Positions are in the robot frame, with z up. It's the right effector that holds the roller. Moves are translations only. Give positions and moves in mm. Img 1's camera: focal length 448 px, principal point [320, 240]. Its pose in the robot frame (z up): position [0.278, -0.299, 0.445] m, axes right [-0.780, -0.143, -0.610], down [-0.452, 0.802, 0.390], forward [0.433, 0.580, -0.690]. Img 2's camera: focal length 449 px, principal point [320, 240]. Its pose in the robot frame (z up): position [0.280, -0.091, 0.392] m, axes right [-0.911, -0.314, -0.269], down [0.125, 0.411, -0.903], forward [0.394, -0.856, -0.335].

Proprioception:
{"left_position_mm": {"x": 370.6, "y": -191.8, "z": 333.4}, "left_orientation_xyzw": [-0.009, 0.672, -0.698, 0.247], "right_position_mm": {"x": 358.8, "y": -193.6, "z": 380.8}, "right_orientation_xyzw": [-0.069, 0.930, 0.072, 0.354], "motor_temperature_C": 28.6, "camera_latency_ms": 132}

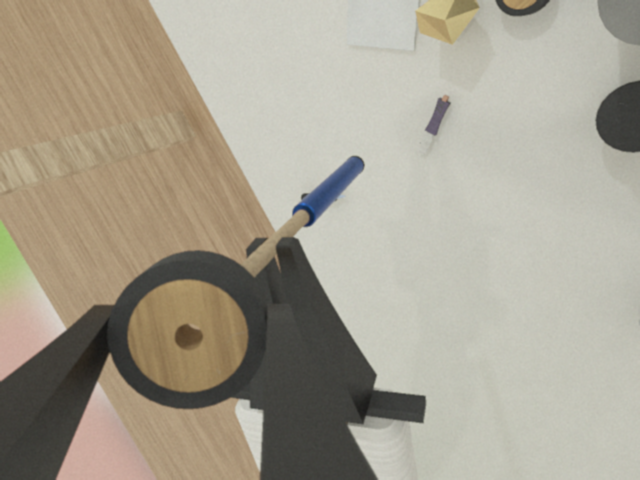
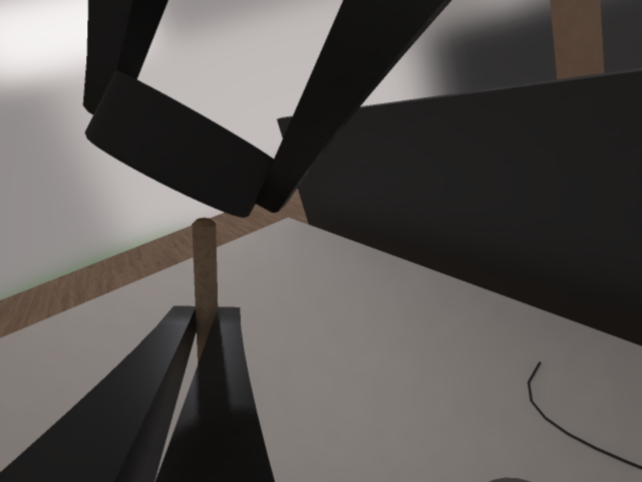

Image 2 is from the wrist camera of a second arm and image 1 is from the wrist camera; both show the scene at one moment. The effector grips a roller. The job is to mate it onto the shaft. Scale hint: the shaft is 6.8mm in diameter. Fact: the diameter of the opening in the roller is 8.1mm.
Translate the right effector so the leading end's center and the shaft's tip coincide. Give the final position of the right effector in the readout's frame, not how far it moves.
{"x": 358.3, "y": -199.4, "z": 366.5}
